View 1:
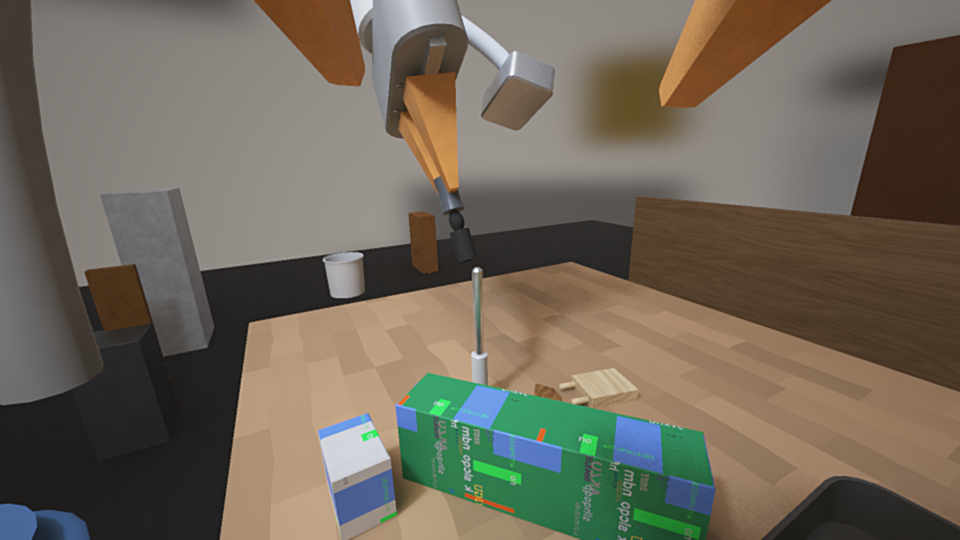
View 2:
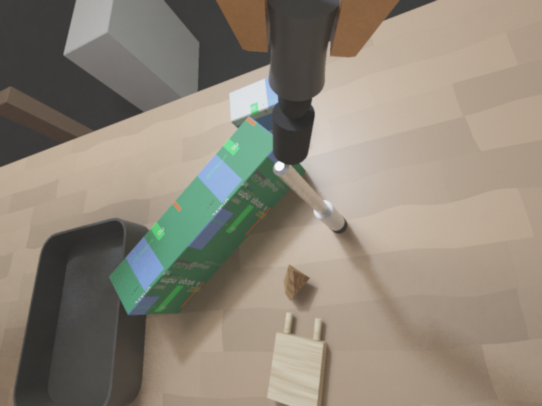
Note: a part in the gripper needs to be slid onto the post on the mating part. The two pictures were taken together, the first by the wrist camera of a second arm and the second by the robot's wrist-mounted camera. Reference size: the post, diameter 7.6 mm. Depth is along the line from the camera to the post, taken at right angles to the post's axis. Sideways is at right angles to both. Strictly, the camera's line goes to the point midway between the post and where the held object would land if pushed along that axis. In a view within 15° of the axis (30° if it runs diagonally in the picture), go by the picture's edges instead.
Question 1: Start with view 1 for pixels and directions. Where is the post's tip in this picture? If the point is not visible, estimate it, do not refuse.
(476, 268)

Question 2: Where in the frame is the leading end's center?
(467, 260)

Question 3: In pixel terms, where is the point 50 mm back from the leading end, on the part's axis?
(449, 196)

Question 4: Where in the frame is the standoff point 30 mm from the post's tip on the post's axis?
(475, 227)

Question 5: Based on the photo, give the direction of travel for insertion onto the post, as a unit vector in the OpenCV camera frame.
[0.03, 0.96, 0.29]

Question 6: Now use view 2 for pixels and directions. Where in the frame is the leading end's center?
(290, 150)

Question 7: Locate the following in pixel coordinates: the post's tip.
(279, 166)

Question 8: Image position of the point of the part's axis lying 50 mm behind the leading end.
(299, 46)

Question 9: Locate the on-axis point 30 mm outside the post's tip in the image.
(245, 132)

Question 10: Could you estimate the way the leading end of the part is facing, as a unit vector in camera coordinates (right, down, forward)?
[0.00, 0.42, 0.91]

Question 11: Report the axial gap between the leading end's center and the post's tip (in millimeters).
4.3 mm

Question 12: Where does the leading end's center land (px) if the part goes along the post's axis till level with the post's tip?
(294, 154)

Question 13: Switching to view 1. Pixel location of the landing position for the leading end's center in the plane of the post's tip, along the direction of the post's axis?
(468, 266)

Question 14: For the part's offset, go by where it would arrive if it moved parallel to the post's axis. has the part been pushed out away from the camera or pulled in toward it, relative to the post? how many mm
pushed out away from the camera, 4.7 mm

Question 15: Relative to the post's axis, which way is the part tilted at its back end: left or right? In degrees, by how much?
Left, 14°

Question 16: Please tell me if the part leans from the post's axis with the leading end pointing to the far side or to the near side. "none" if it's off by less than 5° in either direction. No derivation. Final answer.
Near side

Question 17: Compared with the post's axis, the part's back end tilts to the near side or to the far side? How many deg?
Far side, 20°
